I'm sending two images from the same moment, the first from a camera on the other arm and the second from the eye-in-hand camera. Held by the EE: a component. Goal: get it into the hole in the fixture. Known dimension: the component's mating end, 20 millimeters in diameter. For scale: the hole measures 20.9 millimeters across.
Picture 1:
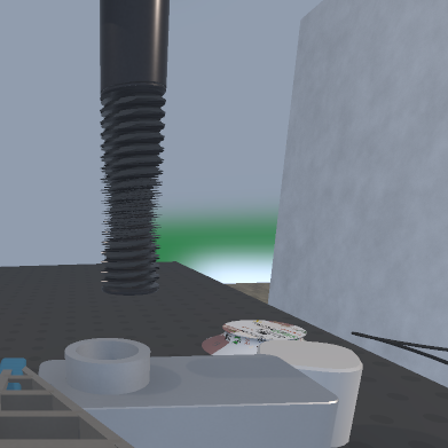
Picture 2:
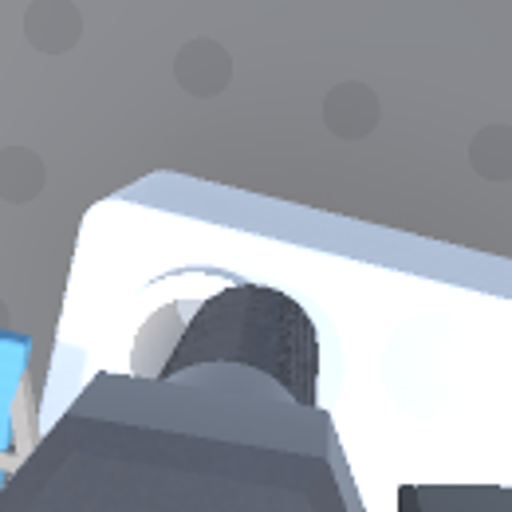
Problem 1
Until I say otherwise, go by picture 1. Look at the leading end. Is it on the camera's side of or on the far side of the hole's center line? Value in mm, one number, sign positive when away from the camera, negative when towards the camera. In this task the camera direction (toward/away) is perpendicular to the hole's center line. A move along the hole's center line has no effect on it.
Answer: 8.9
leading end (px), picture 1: [129, 290]
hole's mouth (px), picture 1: [107, 349]
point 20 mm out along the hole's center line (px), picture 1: [107, 290]
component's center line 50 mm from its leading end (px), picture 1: [132, 126]
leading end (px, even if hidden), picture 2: [251, 348]
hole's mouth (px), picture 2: [195, 361]
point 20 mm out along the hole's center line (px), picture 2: [182, 388]
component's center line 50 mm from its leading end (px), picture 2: [227, 429]
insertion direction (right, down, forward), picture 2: [-0.01, -0.19, 0.98]
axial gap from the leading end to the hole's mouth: 18.2 mm
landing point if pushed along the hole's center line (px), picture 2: [258, 327]
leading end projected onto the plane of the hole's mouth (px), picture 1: [128, 342]
